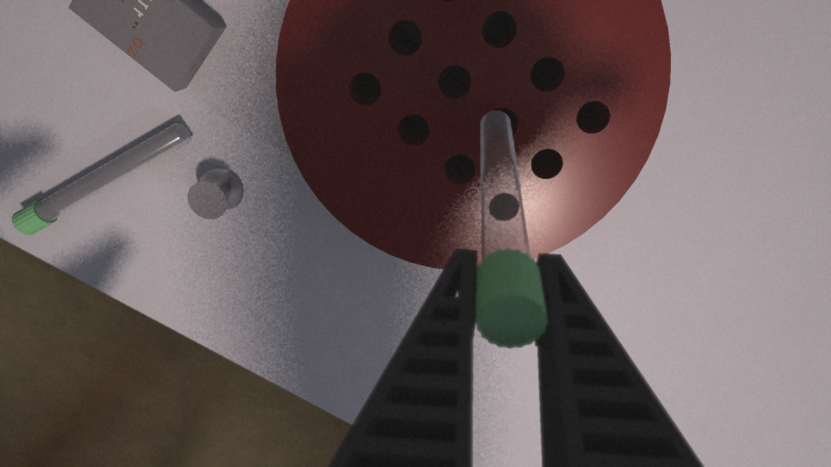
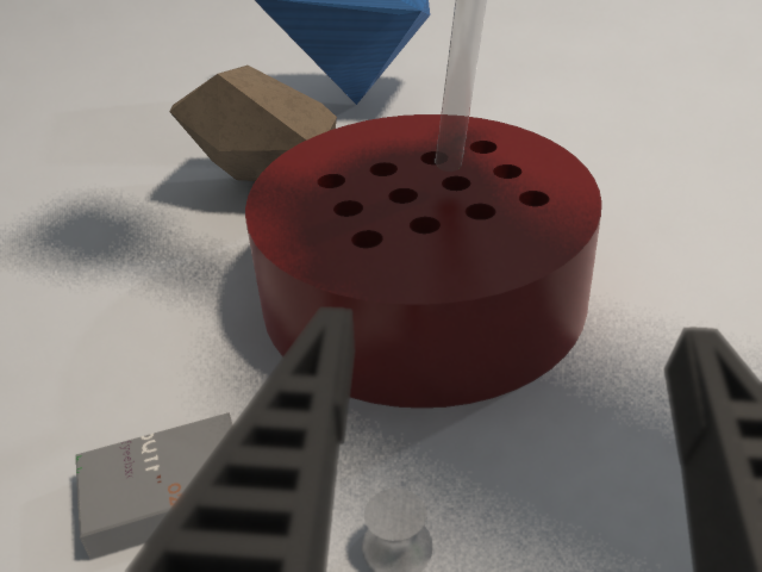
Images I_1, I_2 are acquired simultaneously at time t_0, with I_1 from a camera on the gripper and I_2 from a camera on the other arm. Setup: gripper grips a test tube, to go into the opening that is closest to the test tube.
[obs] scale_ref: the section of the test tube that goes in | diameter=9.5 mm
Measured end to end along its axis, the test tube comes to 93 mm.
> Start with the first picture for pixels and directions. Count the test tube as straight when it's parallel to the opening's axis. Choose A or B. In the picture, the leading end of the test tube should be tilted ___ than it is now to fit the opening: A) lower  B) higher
A
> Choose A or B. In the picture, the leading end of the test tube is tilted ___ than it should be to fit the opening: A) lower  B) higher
B
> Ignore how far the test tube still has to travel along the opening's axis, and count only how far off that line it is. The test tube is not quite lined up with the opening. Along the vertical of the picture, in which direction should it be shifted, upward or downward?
Downward
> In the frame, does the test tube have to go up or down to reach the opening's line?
It has to go down in the frame.
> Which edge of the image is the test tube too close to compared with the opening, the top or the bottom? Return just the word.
top
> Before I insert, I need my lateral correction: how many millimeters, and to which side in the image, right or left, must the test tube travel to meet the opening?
2.7 mm, right
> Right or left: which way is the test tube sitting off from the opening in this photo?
left
